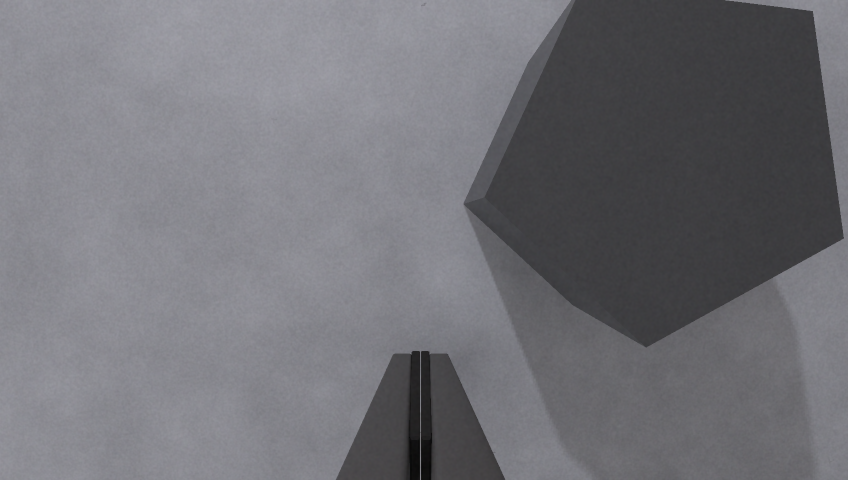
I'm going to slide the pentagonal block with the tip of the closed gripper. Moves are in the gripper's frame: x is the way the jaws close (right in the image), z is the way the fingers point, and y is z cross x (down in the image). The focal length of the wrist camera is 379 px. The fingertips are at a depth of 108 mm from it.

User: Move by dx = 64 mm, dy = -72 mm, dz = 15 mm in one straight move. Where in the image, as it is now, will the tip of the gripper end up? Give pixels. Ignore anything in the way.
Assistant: (689, 97)

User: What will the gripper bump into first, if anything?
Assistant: The pentagonal block
